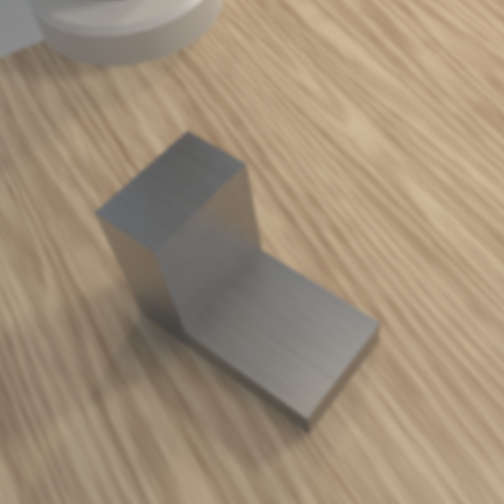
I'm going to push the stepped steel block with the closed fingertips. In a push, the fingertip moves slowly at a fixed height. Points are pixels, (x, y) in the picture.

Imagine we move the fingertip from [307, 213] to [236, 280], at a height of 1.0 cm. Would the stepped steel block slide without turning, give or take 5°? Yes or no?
Yes
